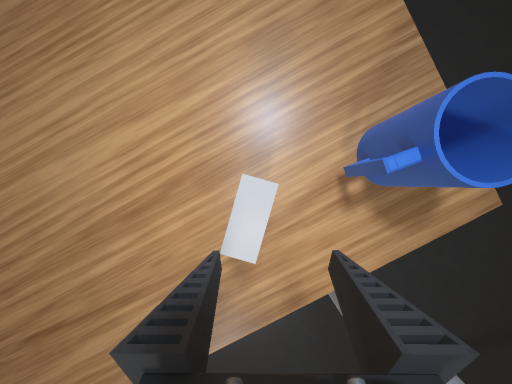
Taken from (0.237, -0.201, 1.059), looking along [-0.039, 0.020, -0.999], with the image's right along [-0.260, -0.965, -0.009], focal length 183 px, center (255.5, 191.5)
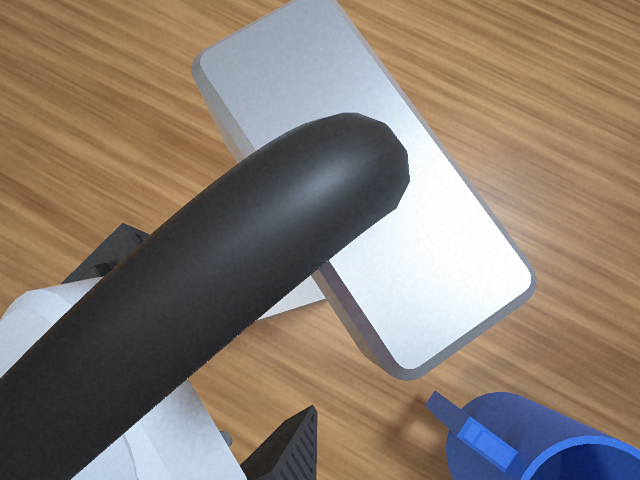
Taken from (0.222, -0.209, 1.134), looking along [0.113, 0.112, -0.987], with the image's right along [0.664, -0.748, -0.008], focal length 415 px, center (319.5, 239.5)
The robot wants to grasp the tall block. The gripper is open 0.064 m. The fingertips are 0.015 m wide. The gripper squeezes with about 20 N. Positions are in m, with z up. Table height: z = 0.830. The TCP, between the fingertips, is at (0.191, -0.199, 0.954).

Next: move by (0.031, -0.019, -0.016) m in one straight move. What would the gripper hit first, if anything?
The tall block

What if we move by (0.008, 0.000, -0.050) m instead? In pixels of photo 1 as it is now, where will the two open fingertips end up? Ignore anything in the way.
(229, 226) and (304, 226)

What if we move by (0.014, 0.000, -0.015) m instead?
(219, 231) and (315, 230)
